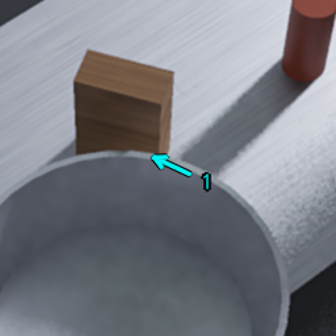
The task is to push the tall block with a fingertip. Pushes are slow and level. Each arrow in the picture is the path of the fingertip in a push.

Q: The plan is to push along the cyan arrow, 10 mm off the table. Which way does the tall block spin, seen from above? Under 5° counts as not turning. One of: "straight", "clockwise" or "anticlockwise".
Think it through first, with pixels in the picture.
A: The push goes from (189, 174) to (154, 157).
In the picture, it goes mostly left.
The center of mass is at (123, 115). Projected to the push's height, it's at (123, 142).
The push's line passes through the center of mass.
Pushing left, through the center of mass, slides it with almost no turn.
Answer: straight
